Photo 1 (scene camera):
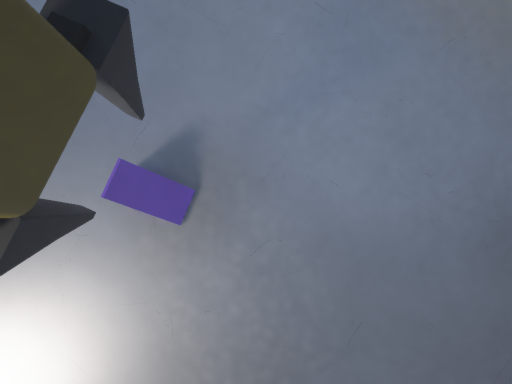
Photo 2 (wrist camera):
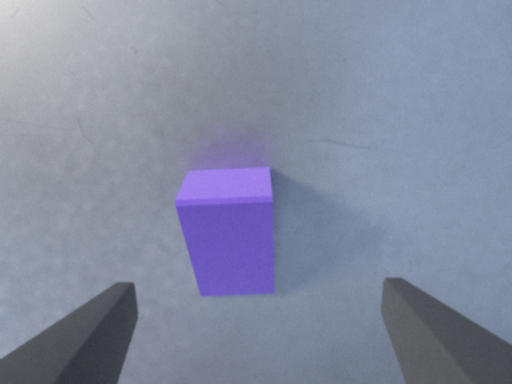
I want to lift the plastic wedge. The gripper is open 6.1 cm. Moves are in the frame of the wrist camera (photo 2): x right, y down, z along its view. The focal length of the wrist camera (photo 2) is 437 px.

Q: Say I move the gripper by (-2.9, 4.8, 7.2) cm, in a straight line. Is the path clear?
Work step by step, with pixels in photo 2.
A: Path of the gripper's tip: (259, 296) to (188, 372)
Height above the table: 6.5 cm to 1.3 cm
Nothing is in the way.
Answer: Yes

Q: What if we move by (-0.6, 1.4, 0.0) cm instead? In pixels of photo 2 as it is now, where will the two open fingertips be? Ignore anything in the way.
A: (114, 355) and (359, 352)

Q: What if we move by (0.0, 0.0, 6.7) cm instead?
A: (182, 258) and (334, 255)

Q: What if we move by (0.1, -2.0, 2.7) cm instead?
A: (164, 212) and (361, 209)

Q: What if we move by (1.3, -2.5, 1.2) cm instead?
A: (194, 199) and (416, 195)

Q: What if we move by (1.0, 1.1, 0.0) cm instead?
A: (175, 342) and (421, 338)
